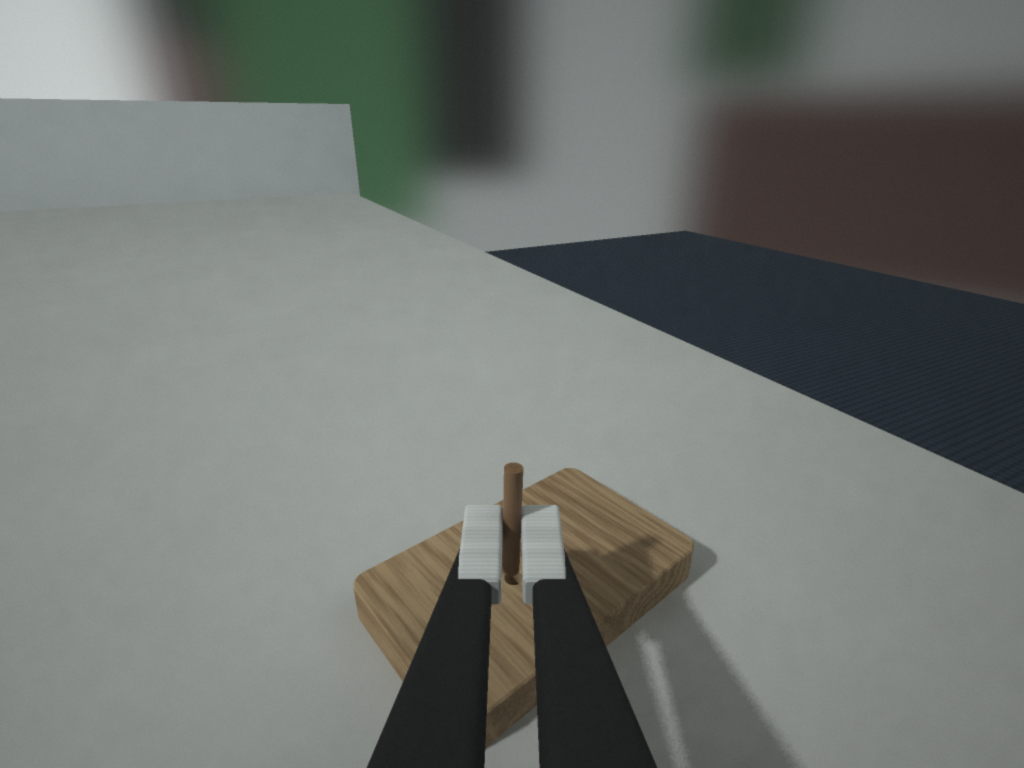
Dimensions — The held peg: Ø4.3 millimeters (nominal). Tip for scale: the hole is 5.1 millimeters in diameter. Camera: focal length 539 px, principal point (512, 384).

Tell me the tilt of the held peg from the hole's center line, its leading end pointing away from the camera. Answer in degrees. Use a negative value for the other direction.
0
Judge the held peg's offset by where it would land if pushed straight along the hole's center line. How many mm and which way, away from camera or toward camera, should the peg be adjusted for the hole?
9.2 mm away from the camera.
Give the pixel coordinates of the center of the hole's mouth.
(513, 577)
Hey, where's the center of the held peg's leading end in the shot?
(510, 569)
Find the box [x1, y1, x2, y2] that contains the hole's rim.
[504, 570, 523, 585]
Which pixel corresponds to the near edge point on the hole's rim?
(513, 585)
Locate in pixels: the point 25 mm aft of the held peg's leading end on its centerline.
(513, 485)
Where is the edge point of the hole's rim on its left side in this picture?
(504, 577)
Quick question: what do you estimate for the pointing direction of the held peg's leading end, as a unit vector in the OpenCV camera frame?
[-0.02, 0.90, 0.43]
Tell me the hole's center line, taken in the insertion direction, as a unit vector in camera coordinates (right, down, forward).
[0.00, 0.90, 0.43]
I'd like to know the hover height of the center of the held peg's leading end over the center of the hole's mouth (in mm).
12.1 mm
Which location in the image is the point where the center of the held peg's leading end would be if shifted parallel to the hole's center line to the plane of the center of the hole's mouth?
(510, 605)
